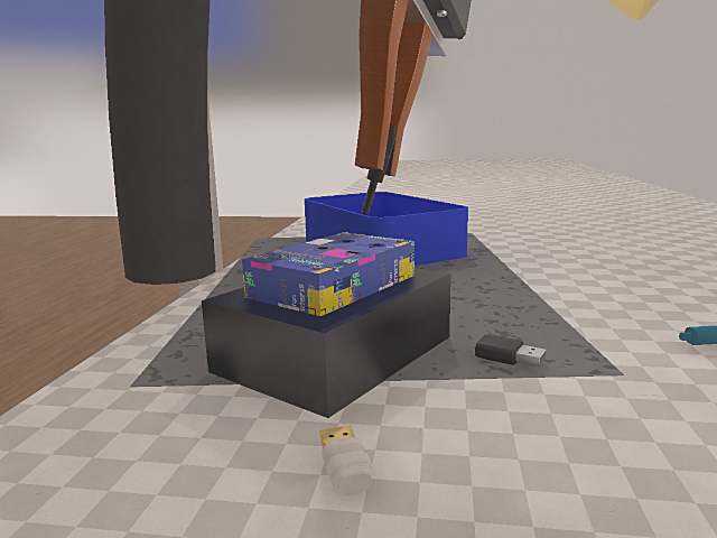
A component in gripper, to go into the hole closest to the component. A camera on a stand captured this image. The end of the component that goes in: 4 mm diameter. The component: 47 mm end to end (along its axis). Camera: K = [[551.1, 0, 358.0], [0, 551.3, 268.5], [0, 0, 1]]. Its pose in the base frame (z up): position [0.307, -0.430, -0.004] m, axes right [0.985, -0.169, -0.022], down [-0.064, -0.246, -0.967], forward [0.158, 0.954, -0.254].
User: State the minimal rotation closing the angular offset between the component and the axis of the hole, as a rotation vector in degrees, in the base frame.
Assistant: [-7, -16, 0]
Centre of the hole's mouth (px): (376, 245)
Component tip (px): (364, 213)
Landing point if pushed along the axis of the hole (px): (365, 244)

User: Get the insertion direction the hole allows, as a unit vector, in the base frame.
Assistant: [0.00, 0.00, -1.00]

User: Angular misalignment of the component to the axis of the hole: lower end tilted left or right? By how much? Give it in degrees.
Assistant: 17° left

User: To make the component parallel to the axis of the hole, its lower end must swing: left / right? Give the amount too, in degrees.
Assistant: 17° right

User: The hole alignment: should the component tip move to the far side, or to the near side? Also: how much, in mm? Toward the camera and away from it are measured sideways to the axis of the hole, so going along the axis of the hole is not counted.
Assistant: Unclear from this view: somewhere between 4.0 mm to the near side and 8.0 mm to the far side. I'd look again from closer, or from another side.

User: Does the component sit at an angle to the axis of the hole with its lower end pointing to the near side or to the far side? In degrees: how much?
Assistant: 4° to the far side
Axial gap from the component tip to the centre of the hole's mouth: 16.4 mm
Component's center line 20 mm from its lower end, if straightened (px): (364, 174)
